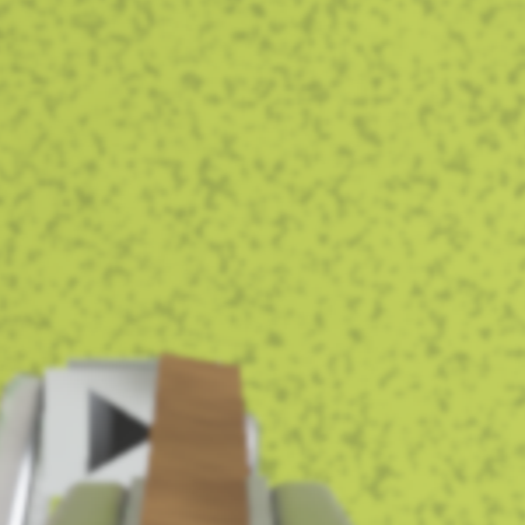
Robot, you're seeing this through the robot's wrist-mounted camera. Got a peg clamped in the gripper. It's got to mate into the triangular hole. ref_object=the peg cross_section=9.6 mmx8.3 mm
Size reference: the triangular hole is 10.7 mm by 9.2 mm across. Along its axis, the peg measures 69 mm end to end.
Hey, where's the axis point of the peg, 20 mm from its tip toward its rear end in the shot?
x=195, y=433
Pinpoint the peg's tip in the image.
x=196, y=381
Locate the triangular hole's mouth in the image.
x=112, y=432
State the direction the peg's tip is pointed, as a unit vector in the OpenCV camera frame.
[-0.01, -0.16, 0.99]
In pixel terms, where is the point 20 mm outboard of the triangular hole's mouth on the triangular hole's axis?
x=87, y=440
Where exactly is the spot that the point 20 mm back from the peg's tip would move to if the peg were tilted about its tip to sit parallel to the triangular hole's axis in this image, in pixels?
x=181, y=382
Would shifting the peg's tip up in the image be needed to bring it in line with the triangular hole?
No
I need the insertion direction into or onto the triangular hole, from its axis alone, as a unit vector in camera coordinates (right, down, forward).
[0.06, 0.10, 0.99]
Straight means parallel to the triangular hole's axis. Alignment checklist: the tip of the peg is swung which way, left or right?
left
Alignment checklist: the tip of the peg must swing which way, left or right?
right
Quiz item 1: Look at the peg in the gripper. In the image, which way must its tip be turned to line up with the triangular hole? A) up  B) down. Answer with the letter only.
B
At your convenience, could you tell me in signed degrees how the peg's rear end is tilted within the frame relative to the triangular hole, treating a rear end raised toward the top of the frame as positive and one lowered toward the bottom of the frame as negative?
-15°
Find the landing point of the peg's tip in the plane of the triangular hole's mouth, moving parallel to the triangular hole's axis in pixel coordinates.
x=198, y=381
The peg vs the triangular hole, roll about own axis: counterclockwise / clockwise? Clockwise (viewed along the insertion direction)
Counterclockwise
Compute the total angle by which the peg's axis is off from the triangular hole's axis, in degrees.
16
